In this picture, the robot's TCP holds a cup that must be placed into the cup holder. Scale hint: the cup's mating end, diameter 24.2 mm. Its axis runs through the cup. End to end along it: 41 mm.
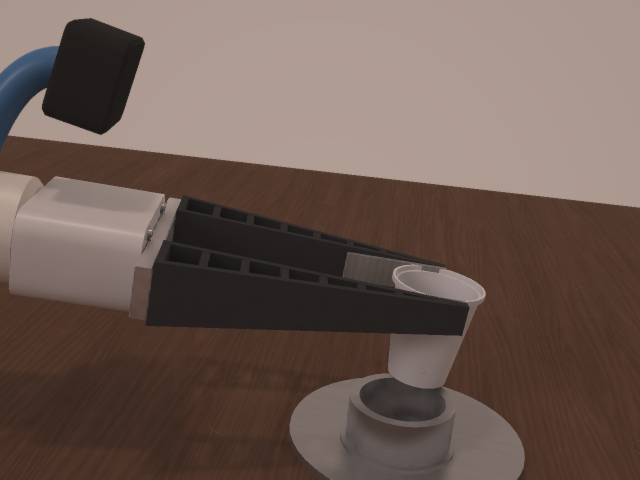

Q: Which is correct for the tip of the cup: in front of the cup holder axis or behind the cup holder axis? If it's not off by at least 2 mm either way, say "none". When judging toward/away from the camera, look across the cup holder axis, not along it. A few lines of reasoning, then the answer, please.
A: Tip at (416,373), cup holder at (402,398)
Gap along the axis ≈ 2.9 mm
Pushed straight in, it lands at (415,380)
Its miss has a component of 20.3 px away from the viewer
Scale that way ≈ 1.16 px/mm
Offset = 20.3 / 1.16 = 17.5 mm
Final answer: Behind
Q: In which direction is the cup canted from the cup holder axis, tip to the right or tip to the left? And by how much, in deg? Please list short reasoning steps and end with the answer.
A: Tip at (416,373)
30 mm back along its center line: (432,307)
If it were straight, that would be at (425,307)
The difference has a component of 7.2 px to the right
At about 2.51 px/mm, that's 7.2 / 2.51 = 2.9 mm
Its top leans asin(2.9 / 30) = 6° that way, so its tip points to the left
Final answer: Left, 6 deg
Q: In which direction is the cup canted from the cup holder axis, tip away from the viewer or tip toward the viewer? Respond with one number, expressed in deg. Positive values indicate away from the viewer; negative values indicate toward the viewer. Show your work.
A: Tip at (416,373)
30 mm back along its center line: (432,307)
If it were straight, that would be at (425,307)
The difference has a component of 0.6 px away from the viewer
At about 0.93 px/mm, that's 0.6 / 0.93 = 0.6 mm
Its top leans asin(0.6 / 30) = 1° that way, so its tip points toward the viewer
Final answer: -1
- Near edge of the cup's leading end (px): (414,386)
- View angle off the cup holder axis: 62 deg
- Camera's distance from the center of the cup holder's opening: 32.4 cm
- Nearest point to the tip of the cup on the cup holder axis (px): (403,392)
